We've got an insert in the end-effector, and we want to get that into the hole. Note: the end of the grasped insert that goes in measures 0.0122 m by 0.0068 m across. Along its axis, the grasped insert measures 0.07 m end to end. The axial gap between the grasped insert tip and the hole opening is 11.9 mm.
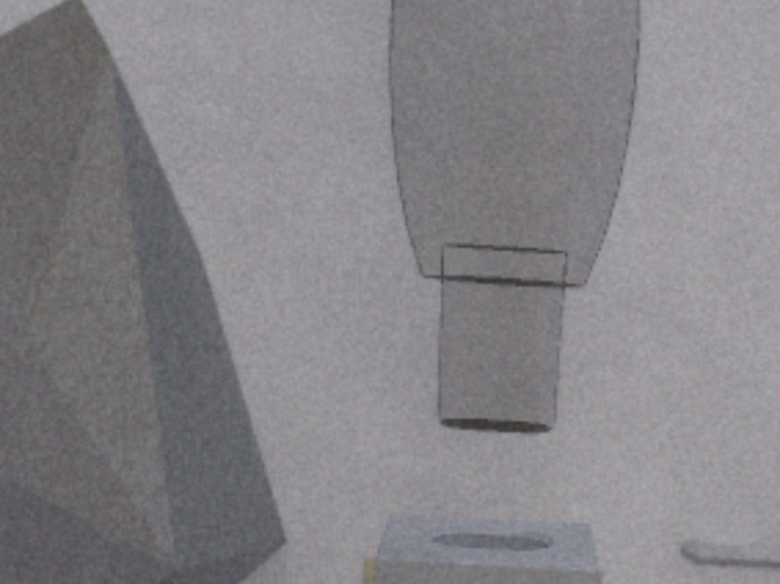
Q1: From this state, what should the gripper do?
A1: It's lined up and straight, so push it straight in.
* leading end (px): (496, 425)
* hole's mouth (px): (490, 538)
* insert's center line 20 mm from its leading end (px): (506, 215)
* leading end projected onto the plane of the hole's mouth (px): (490, 538)
